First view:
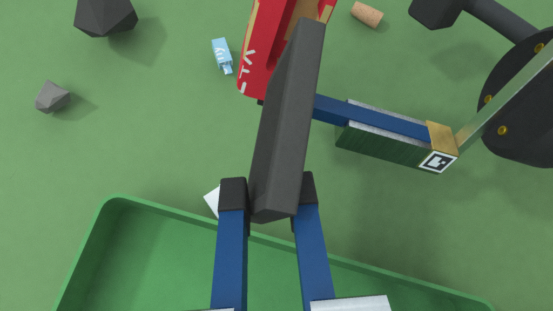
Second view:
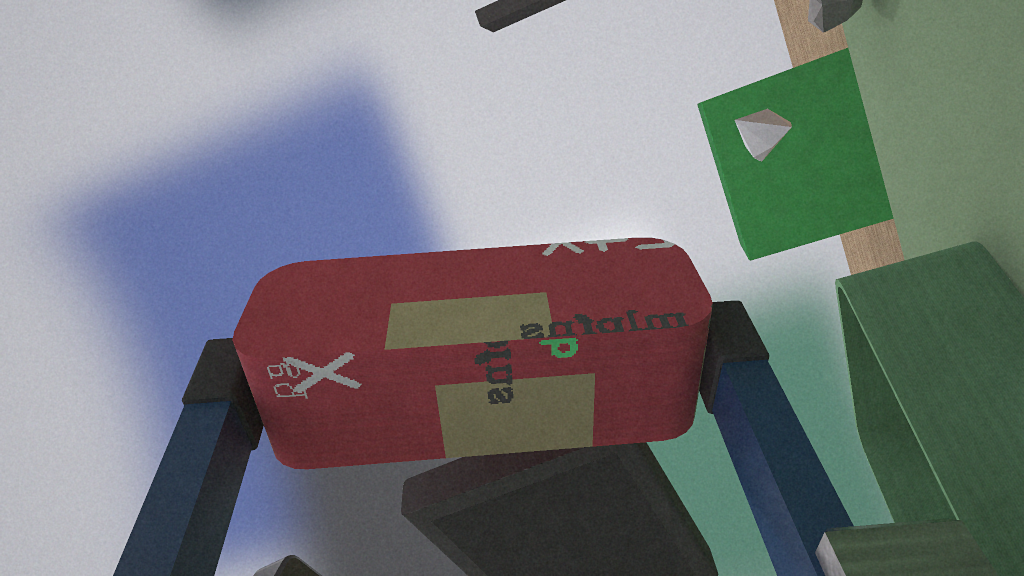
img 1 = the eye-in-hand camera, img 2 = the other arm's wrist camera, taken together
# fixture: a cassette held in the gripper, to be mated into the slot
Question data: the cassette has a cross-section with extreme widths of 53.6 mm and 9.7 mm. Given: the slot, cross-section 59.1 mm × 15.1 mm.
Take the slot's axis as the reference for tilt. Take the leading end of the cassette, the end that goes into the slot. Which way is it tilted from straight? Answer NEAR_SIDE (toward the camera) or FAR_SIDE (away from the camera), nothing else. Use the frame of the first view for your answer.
NEAR_SIDE
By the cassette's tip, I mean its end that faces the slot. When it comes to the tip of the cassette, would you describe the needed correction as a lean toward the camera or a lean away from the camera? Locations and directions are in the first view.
Away
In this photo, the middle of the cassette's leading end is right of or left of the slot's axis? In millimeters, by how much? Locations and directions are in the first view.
left, 3.7 mm
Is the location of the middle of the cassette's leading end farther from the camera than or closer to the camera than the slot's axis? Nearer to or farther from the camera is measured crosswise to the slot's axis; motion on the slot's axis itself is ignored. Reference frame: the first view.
farther
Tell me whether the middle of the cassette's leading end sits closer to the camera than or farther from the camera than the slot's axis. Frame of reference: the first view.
farther
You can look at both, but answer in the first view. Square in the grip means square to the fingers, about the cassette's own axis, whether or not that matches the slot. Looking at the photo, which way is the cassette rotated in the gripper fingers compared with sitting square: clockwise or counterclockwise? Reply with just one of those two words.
clockwise
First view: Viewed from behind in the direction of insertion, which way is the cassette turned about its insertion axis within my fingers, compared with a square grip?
Clockwise
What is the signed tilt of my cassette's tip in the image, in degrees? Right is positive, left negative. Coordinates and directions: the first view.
10°
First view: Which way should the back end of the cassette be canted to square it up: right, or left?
It should be canted right.
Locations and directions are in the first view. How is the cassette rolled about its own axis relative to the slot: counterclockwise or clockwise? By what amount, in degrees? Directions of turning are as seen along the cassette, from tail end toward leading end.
counterclockwise, 1 degree
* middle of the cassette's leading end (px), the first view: [292, 59]
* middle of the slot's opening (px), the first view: [300, 18]
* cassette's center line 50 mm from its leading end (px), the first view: [270, 178]
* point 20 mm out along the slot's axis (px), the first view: [301, 47]
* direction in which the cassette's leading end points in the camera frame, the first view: [0.17, -0.95, 0.27]
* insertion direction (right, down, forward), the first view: [0.02, -0.77, 0.64]
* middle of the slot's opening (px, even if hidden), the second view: [454, 416]
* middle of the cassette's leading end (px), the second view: [508, 456]
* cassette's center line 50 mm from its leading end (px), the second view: [597, 565]
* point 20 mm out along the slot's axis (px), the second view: [463, 481]
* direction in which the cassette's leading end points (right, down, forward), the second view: [-0.45, -0.70, -0.55]
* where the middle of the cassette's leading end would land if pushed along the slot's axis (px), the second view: [504, 411]
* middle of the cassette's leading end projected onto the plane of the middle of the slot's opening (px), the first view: [291, 40]
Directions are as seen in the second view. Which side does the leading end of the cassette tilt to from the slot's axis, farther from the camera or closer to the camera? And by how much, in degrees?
closer, 1 degree
